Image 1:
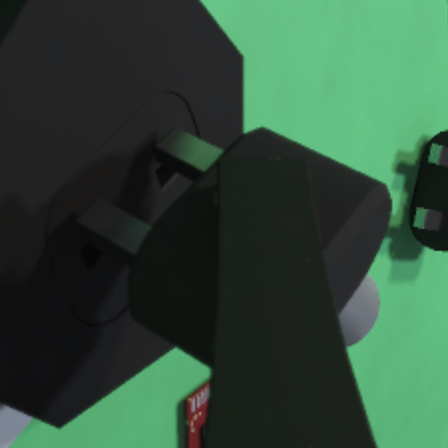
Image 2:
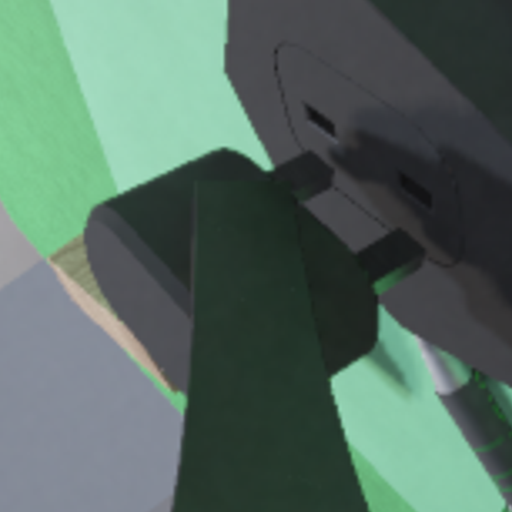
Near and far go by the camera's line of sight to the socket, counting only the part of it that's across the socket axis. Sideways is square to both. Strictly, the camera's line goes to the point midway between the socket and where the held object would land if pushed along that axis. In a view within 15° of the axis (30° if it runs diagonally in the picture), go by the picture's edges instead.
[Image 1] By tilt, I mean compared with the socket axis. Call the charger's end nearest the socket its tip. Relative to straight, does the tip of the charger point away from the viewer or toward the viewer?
toward

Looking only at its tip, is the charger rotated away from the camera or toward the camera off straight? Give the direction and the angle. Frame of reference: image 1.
Toward the camera, 12.0°

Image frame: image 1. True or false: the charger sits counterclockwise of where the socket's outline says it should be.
False.

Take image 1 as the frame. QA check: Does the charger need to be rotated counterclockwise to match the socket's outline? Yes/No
Yes

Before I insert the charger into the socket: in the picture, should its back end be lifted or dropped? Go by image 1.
Lifted

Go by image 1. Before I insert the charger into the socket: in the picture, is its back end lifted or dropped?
Dropped

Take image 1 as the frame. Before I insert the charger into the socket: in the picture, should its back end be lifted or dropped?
Lifted

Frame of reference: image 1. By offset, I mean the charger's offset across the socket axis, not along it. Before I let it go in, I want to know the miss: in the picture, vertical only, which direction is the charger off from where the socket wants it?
Up

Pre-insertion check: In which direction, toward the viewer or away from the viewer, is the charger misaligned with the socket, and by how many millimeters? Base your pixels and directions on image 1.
Toward the viewer, 8.3 mm

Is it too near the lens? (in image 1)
Yes
